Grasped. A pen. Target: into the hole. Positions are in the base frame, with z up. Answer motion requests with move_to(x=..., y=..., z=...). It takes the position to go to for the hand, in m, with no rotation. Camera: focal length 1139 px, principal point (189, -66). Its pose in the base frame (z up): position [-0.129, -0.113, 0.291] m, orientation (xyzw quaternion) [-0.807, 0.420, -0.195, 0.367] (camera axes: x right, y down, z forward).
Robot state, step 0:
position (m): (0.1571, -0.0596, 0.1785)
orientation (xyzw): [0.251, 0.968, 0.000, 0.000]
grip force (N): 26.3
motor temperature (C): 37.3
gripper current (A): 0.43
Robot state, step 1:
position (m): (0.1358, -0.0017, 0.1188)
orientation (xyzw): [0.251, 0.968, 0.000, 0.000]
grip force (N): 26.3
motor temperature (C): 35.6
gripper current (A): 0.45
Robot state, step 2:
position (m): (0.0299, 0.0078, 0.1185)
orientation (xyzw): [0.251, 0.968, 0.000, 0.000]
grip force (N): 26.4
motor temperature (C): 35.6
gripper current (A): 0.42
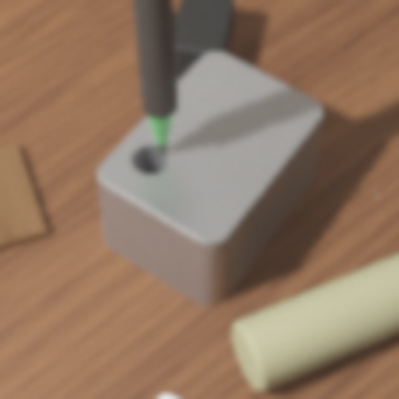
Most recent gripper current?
0.42 A

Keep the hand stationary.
move_to(x=0.0299, y=0.0078, z=0.1185)

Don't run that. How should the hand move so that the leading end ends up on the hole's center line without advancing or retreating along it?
move_to(x=0.0258, y=0.0094, z=0.1185)
